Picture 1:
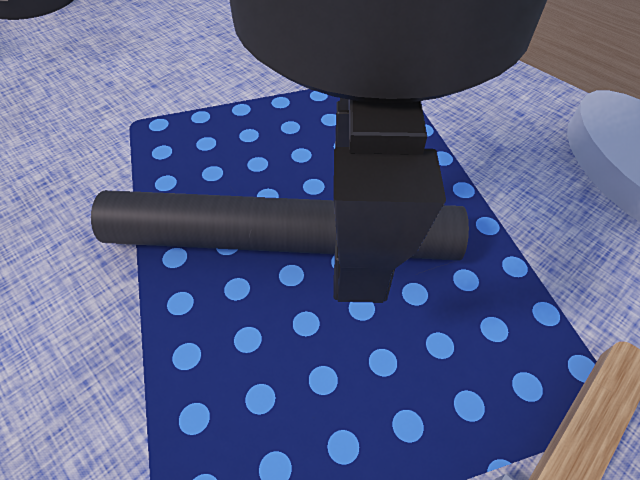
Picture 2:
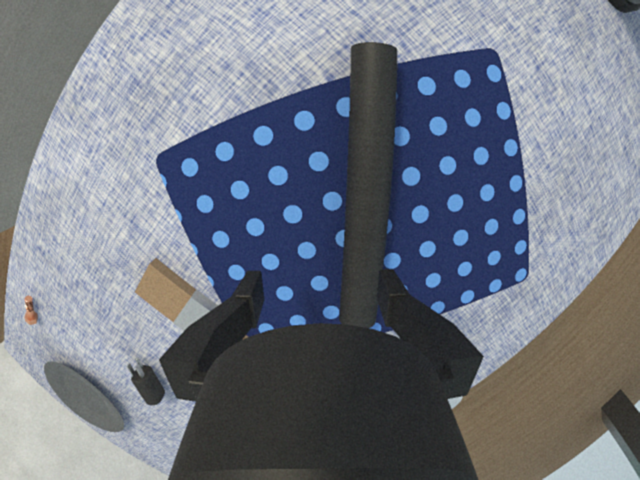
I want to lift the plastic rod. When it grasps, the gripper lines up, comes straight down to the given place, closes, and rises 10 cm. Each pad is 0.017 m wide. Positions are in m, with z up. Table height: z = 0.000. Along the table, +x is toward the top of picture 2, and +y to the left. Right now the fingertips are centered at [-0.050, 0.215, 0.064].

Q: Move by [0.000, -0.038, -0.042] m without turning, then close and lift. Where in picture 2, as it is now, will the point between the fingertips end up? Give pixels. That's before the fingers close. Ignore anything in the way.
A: [375, 255]

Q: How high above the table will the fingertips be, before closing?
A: 0.023 m

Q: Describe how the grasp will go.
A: It slips out of the fingers as they lift.

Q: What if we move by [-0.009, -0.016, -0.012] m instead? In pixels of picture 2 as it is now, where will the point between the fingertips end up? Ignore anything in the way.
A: [346, 289]

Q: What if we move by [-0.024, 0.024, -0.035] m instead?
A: [285, 289]
